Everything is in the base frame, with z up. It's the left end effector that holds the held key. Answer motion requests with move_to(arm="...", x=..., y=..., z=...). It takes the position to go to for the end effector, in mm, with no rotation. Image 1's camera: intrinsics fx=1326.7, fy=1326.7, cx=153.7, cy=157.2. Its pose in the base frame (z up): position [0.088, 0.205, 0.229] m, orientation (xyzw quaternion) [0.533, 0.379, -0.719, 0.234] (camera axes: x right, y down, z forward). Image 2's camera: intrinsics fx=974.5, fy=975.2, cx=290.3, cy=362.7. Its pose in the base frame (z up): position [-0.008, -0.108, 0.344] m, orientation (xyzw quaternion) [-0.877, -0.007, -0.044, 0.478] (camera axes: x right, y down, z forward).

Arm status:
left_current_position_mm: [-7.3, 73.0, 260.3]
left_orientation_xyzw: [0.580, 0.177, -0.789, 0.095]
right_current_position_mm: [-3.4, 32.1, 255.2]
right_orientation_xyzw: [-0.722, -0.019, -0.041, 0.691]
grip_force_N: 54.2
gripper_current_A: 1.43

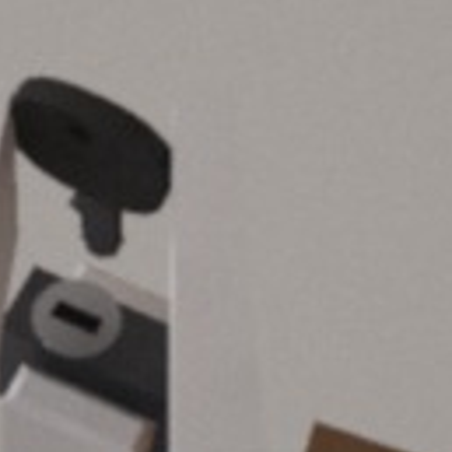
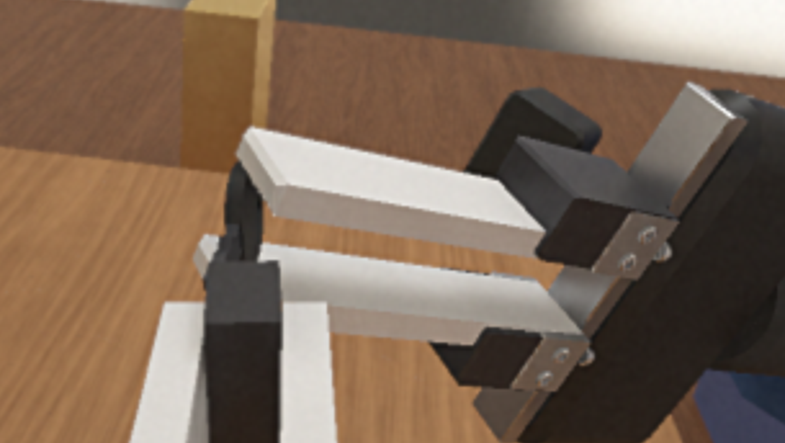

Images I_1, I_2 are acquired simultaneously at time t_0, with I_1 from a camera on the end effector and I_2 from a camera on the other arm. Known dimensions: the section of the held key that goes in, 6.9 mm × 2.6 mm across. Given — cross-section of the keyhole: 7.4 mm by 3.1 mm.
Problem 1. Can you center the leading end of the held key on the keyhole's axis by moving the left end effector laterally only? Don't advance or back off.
move_to(arm="left", x=-1.3, y=73.0, z=260.6)
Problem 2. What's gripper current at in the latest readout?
1.43 A
